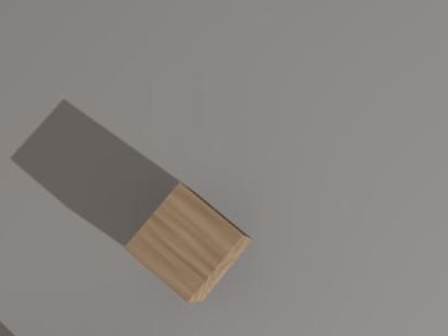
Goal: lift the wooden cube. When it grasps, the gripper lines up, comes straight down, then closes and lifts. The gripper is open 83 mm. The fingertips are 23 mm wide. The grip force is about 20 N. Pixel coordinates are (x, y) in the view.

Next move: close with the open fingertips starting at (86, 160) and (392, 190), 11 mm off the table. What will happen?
It slips out as the fingers close.
